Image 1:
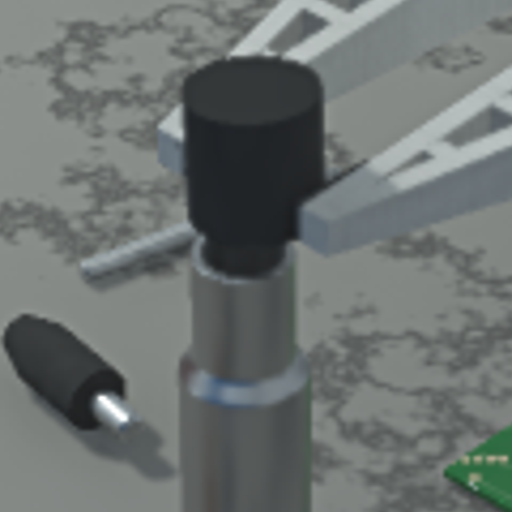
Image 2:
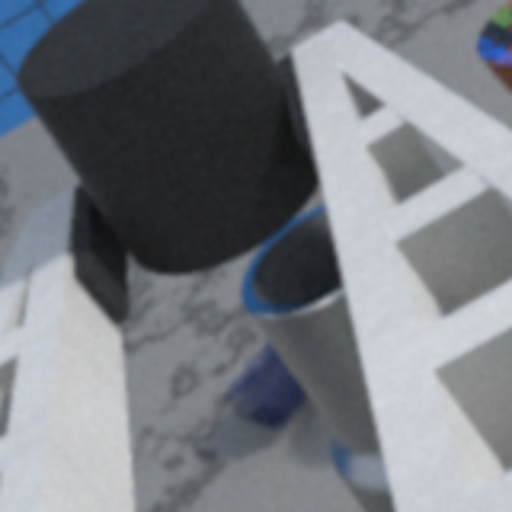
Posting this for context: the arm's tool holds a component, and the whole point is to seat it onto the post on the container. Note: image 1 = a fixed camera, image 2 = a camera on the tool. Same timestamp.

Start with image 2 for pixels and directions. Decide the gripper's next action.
Tilt the component's rear end 3 degrees to the left, pivoting on its lower end. Move the component 3.1 mm to the right and 1.4 mm toward the viewer. Then slide it straight on.
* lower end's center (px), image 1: (256, 212)
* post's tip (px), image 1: (243, 251)
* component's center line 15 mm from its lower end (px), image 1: (252, 112)
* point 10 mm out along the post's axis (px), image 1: (242, 187)
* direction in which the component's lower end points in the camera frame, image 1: [0.07, 0.84, 0.54]
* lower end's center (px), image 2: (228, 201)
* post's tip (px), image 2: (311, 255)
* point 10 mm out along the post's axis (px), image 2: (250, 166)
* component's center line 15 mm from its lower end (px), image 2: (138, 58)
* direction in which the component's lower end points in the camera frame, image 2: [0.50, 0.77, 0.39]
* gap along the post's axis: 7.9 mm
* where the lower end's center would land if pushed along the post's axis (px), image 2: (276, 269)
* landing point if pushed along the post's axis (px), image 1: (257, 262)
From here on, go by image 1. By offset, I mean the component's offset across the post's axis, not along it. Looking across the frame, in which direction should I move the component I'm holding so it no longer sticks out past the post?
To the left.
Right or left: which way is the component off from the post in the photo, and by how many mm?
Right, 1.9 mm
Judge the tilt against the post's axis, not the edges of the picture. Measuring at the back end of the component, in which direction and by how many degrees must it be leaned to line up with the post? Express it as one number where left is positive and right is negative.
-2°
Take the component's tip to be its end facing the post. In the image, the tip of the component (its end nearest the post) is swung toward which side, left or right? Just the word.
right
